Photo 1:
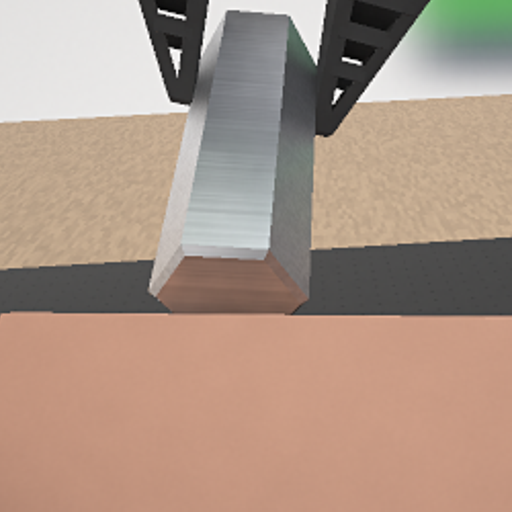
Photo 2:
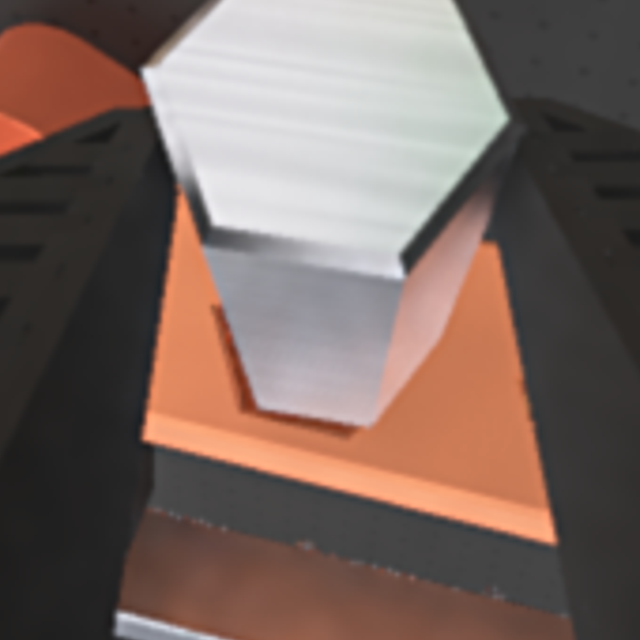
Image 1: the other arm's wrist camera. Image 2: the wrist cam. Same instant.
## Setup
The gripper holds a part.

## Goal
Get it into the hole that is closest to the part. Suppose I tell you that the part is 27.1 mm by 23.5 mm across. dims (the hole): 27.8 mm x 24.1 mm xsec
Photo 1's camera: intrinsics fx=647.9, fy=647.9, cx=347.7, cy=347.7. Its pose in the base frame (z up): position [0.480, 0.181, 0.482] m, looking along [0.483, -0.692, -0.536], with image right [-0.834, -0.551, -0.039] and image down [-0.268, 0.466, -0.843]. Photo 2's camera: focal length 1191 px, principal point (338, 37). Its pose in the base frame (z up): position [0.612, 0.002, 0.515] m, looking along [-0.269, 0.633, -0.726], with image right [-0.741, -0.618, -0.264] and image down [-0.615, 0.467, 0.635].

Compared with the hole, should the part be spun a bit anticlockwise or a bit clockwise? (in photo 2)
clockwise
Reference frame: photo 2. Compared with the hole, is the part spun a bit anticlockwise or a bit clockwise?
anticlockwise
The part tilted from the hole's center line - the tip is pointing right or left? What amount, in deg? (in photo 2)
0 degrees
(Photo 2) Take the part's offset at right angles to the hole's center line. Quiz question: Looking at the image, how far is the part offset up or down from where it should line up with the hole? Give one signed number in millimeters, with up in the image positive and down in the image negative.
-1.9 mm
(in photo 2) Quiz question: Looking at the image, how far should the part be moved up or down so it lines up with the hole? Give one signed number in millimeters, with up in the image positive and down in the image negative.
+1.9 mm
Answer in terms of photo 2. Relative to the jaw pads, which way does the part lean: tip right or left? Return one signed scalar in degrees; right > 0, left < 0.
-1
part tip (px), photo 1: (228, 300)
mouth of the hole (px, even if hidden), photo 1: (206, 374)
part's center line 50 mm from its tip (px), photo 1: (252, 119)
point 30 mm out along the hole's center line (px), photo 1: (225, 238)
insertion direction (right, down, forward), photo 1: [0.00, 0.82, -0.57]
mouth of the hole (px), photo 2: (316, 329)
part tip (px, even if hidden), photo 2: (330, 321)
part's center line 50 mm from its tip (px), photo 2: (331, 196)
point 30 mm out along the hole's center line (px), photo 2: (313, 274)
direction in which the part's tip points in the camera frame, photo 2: [-0.01, 0.43, 0.90]
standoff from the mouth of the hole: 14.0 mm
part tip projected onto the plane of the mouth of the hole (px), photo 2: (330, 343)
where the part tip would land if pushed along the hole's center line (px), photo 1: (219, 369)
